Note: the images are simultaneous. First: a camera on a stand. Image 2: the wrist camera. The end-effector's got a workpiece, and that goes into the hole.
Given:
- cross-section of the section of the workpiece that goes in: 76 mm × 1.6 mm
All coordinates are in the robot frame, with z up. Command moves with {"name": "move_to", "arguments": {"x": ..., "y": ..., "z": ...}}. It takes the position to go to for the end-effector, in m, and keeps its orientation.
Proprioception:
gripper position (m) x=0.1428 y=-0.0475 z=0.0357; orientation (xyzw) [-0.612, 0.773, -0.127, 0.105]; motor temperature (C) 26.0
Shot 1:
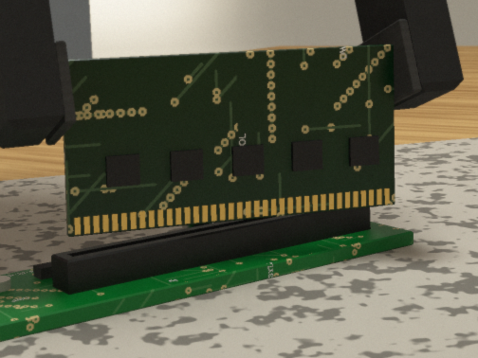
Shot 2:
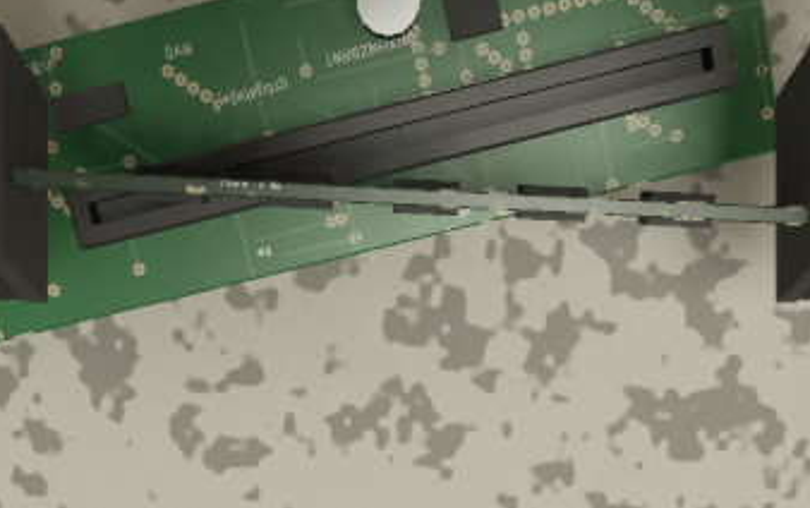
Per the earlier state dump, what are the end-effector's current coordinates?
x=0.1428 y=-0.0475 z=0.0357
